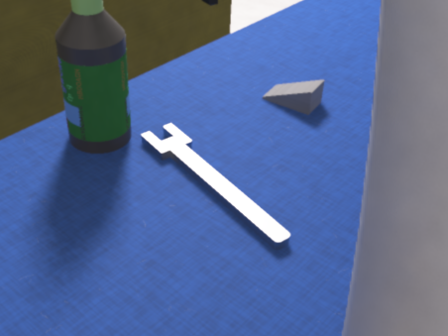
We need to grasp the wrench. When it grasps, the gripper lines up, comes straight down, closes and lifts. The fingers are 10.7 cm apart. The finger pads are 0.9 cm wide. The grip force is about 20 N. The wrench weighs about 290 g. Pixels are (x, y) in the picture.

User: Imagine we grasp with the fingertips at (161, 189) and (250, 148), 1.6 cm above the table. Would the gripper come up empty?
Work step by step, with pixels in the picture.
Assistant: Way in: clear.
Between the pads: nothing. They close 0.7 cm short of it.
Answer: Yes
